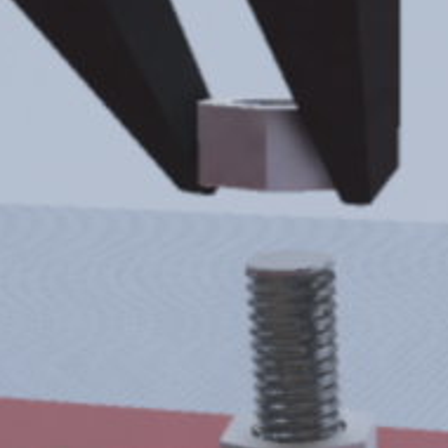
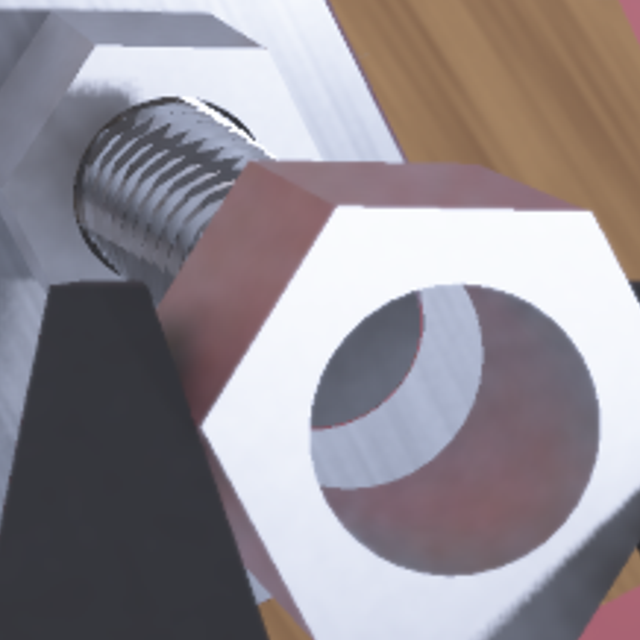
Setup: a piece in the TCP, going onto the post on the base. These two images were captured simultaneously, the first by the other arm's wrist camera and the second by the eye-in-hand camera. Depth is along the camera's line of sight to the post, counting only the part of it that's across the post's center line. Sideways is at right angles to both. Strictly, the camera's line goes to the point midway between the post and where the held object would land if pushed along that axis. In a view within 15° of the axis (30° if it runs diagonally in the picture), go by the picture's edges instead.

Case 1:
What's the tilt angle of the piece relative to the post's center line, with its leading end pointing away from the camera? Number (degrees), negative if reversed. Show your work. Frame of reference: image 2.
Leading end at [352, 357]
10 mm back along its center line: [453, 428]
If it were straight, that would be at [453, 450]
The difference has a component of 15.0 px closer to the camera
At about 21.44 px/mm, that's 15.0 / 21.44 = 0.7 mm
Its tail end leans asin(0.7 / 10) = 4° that way, so its leading end points farther from the camera
=> +4
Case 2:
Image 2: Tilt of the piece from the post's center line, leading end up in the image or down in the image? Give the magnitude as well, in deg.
down, 4°
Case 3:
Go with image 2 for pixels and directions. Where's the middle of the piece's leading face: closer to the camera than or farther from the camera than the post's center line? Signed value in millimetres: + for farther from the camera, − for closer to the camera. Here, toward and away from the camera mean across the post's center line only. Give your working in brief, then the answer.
Image 2: leading end at [352, 357], post at [320, 330]
Image 1: leading end at [281, 183], post at [289, 259]
Let g be the gap along the axis, d the offset away from image 2's camera, and s the offset downward in image 2
s ≈ -0.1 mm
In image 2 it looks 1.9 mm out along the axis: 0.52 g + 0.85 d = 1.9
In image 1 it looks 9.8 mm out along the axis: 0.97 g - 0.23 d - 0.04 s = 9.8
Solving: g = 9.3 mm, d = -3.4 mm
=> -3.4
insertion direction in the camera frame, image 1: [0.02, 0.93, 0.36]
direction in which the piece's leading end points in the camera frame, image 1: [-0.03, 0.96, 0.27]
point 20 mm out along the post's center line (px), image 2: [514, 510]
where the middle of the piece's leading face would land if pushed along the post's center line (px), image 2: [275, 287]
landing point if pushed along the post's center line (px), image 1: [285, 253]
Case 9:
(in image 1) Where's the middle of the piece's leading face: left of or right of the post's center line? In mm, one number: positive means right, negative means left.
-0.5
